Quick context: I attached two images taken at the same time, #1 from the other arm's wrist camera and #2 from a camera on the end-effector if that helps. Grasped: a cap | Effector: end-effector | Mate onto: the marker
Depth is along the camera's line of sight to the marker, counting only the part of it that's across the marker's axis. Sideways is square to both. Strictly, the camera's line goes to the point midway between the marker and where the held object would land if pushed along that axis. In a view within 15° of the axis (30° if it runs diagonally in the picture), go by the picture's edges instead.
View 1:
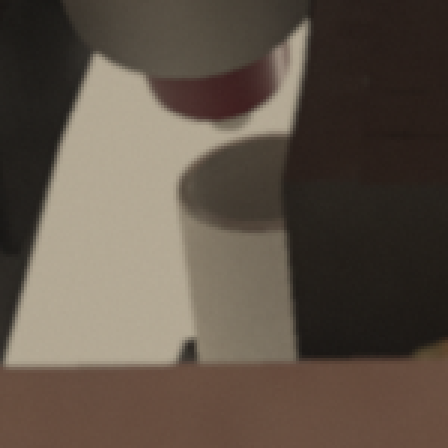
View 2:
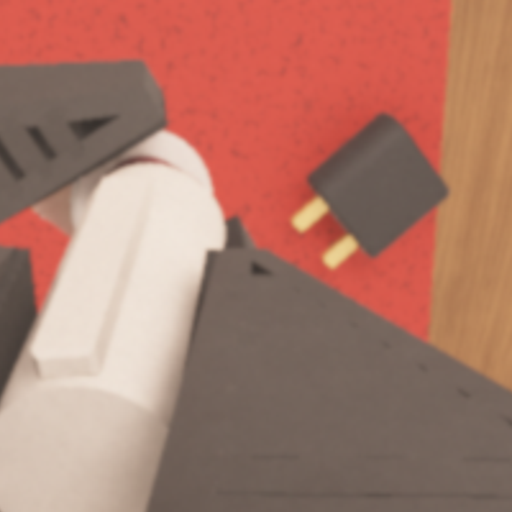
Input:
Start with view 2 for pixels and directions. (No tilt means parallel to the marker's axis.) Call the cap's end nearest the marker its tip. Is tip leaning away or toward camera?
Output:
away

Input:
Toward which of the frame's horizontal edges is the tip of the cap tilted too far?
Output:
Toward the top edge

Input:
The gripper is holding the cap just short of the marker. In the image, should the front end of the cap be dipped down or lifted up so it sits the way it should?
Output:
down

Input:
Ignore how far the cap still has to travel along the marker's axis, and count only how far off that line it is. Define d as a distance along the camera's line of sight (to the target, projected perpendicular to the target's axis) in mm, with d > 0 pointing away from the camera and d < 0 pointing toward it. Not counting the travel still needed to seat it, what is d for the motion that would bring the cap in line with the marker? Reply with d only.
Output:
5

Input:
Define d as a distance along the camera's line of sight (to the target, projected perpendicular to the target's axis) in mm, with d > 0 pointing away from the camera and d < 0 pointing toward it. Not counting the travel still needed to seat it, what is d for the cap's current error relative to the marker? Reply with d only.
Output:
-5

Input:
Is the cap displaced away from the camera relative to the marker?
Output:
No
